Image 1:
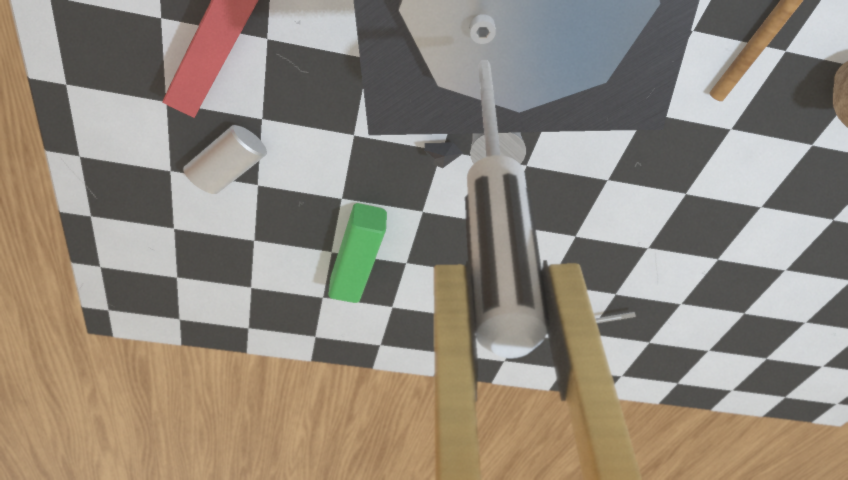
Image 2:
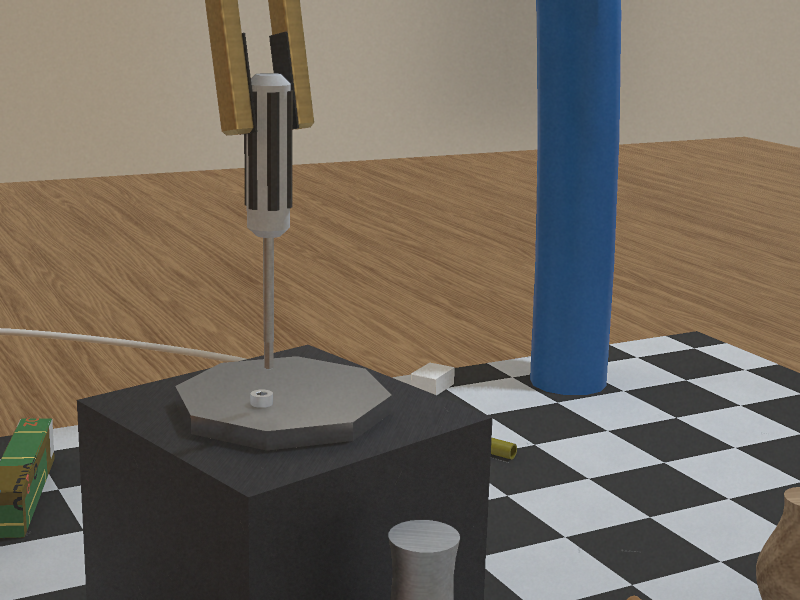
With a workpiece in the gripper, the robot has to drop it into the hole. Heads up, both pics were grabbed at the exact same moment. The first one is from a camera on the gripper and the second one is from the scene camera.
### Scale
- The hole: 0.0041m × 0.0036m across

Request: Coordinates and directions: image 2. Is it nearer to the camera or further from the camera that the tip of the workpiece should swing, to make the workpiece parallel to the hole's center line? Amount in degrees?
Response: 0 deg

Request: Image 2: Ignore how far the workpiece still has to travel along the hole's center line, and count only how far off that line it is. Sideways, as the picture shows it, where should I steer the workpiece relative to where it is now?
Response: Further left

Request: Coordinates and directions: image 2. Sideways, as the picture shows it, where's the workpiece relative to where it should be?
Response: Too far right

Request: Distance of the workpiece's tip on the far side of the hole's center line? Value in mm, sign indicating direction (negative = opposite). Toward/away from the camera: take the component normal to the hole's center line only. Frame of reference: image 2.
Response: -3

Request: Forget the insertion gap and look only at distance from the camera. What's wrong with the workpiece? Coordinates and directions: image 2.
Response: Too close to the camera.
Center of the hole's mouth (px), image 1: (482, 32)
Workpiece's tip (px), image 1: (484, 64)
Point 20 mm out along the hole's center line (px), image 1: (486, 69)
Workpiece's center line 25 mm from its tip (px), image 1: (489, 115)
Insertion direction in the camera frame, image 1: [0.00, -0.74, 0.67]
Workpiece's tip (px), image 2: (268, 368)
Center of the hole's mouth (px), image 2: (261, 393)
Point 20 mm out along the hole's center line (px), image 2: (261, 339)
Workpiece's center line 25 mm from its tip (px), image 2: (268, 299)
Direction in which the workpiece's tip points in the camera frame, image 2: [-0.03, 0.96, 0.27]
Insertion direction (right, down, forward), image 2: [-0.02, 0.96, 0.27]
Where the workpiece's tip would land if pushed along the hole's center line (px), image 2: (268, 396)
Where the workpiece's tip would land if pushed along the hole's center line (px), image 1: (482, 44)

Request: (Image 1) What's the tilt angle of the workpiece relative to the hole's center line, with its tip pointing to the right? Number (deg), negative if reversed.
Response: 0

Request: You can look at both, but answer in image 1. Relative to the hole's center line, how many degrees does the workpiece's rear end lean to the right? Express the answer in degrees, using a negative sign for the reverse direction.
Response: 0
